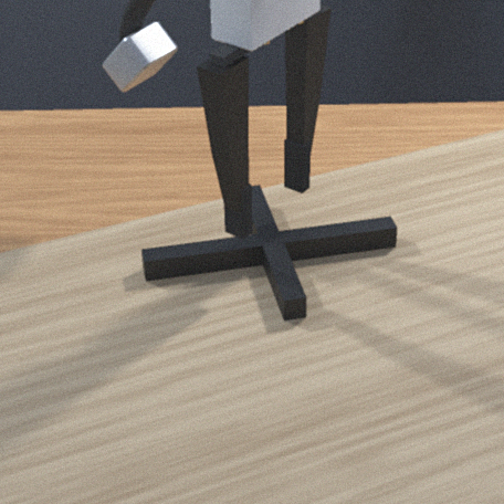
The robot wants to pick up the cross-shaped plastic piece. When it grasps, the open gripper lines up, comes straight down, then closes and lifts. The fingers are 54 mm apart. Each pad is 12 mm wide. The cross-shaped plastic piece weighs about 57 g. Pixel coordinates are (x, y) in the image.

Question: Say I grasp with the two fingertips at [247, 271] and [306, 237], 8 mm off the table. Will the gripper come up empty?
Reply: Yes.
